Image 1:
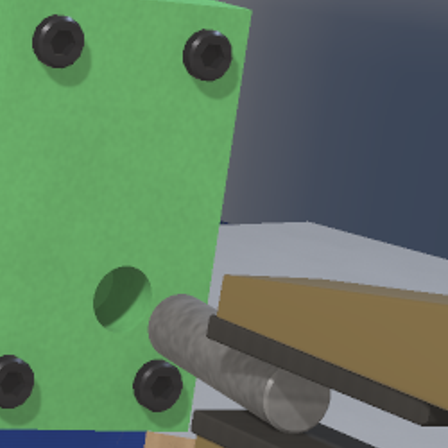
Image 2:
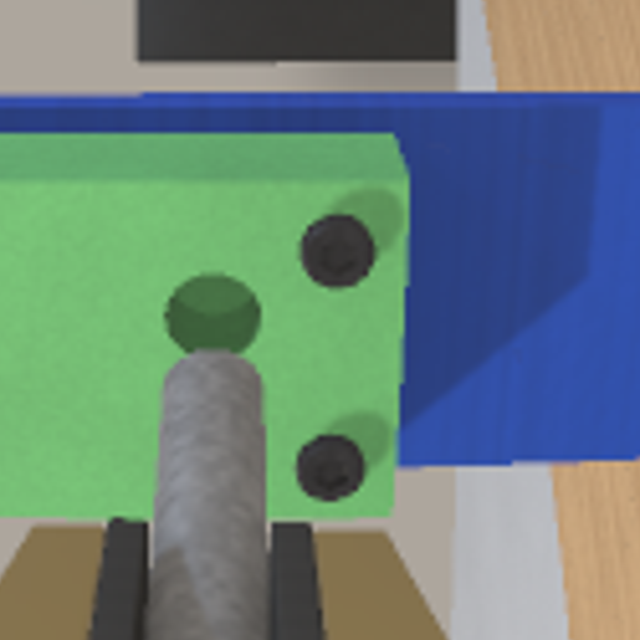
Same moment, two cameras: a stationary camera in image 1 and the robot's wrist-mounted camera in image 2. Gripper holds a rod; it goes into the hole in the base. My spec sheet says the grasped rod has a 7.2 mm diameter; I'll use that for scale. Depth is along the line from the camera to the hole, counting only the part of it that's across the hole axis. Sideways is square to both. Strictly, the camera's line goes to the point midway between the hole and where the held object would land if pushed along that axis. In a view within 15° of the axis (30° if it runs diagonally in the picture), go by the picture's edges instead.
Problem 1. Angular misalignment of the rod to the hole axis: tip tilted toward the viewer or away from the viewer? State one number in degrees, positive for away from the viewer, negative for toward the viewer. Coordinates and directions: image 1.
9
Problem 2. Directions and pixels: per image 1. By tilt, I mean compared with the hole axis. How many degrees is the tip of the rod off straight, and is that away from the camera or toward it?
9°, away from the camera
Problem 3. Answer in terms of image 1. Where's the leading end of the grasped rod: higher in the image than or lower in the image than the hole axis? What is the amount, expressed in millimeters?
0.1 mm lower
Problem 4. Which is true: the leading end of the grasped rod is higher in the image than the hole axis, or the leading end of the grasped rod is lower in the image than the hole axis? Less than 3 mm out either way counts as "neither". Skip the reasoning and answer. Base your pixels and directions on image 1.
neither
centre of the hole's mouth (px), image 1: (122, 299)
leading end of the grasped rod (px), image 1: (177, 326)
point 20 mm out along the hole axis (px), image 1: (220, 345)
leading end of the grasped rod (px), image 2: (213, 387)
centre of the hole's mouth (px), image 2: (213, 317)
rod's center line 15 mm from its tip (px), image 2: (209, 530)
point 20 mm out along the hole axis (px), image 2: (211, 447)
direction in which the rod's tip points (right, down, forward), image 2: [0.03, -0.45, 0.89]
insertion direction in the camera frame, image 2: [0.03, -0.31, 0.95]
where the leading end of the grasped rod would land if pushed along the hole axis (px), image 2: (214, 317)
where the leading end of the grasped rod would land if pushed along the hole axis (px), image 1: (122, 299)
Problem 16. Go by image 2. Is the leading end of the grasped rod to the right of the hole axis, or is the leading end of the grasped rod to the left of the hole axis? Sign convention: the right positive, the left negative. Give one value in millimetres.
0.1
